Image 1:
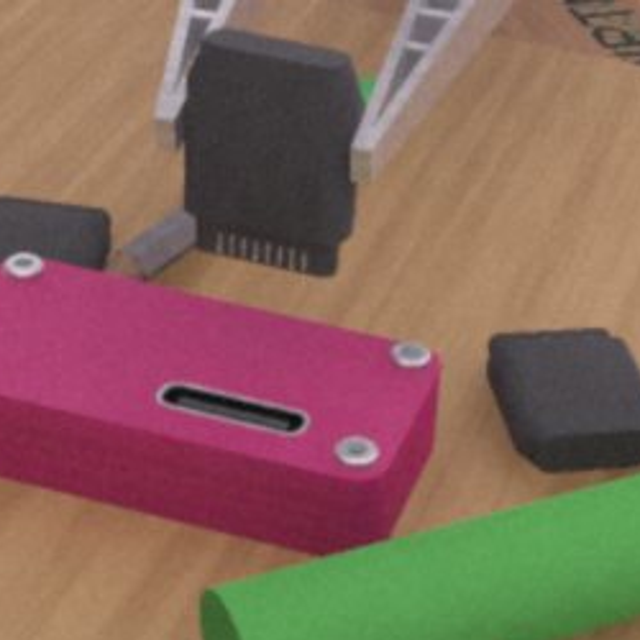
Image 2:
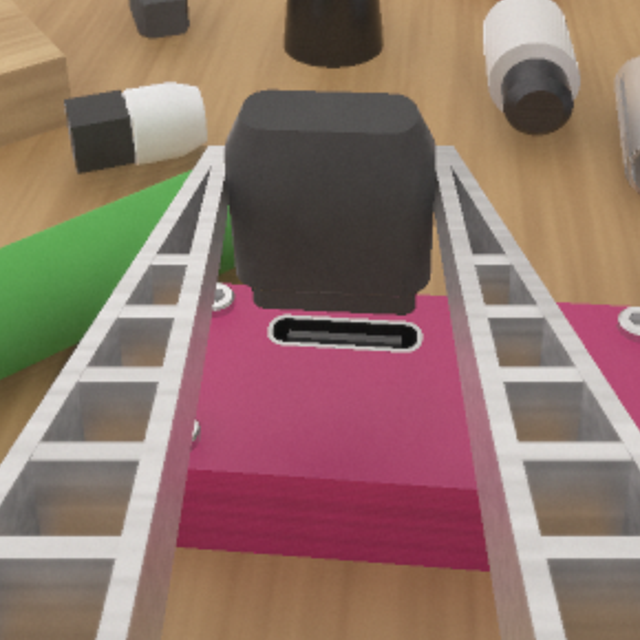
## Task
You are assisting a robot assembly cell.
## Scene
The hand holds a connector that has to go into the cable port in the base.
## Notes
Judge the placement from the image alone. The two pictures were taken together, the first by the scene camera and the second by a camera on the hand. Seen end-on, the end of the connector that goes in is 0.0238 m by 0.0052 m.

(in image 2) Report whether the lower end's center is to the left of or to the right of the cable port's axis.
left
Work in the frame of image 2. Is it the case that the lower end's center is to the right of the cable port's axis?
no
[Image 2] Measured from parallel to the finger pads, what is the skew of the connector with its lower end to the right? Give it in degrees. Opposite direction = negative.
+1.3
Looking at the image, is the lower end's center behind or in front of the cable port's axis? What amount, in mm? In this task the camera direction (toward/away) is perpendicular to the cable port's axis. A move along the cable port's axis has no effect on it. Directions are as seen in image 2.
in front, 14.5 mm
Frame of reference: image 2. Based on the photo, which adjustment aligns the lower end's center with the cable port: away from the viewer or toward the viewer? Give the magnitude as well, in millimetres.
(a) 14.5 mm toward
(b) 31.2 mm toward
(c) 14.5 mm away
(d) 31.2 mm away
c
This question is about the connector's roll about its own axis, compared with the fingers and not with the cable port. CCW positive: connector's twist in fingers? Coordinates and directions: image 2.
-4.7°
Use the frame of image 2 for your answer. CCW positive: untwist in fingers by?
+4.7°
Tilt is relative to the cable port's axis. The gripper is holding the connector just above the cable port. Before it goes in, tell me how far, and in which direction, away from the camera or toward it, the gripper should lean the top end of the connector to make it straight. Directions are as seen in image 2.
6.4 degrees, away from the camera
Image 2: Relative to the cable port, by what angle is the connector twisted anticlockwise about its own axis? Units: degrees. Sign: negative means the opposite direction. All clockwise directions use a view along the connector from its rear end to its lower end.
+0.6
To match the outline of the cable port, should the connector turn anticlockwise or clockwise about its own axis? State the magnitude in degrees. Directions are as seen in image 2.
clockwise, 0.6°
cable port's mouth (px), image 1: [233, 408]
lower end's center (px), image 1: [266, 259]
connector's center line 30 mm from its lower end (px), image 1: [275, 78]
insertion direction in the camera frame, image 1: [-0.08, 0.73, 0.67]
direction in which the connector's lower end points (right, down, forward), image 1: [-0.12, 0.80, 0.59]
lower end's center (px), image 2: [334, 299]
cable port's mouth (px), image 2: [344, 333]
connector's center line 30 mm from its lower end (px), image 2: [329, 140]
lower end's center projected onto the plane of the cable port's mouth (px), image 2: [335, 399]
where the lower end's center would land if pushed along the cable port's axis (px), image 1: [265, 362]
